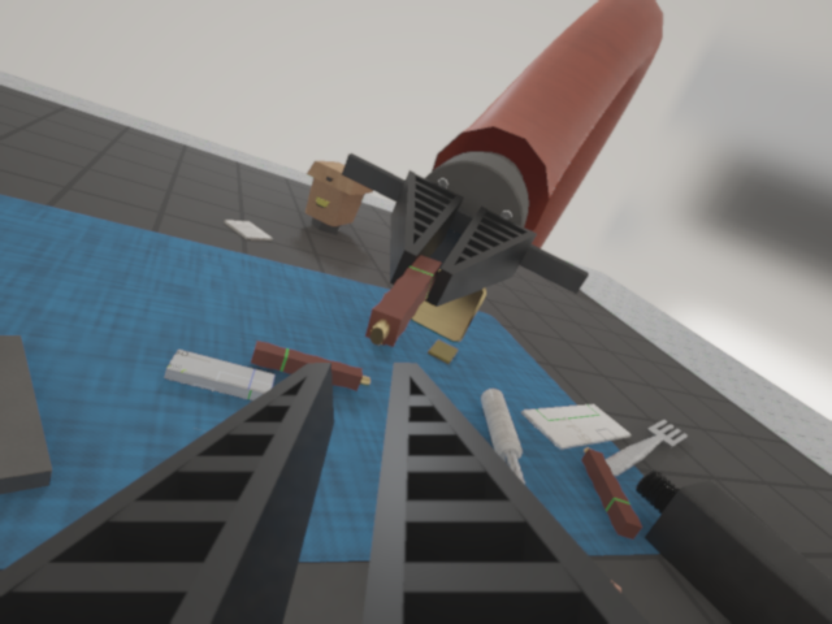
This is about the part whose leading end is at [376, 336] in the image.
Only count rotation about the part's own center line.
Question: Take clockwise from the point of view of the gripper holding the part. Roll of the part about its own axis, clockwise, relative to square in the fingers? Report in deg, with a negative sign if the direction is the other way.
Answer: 8
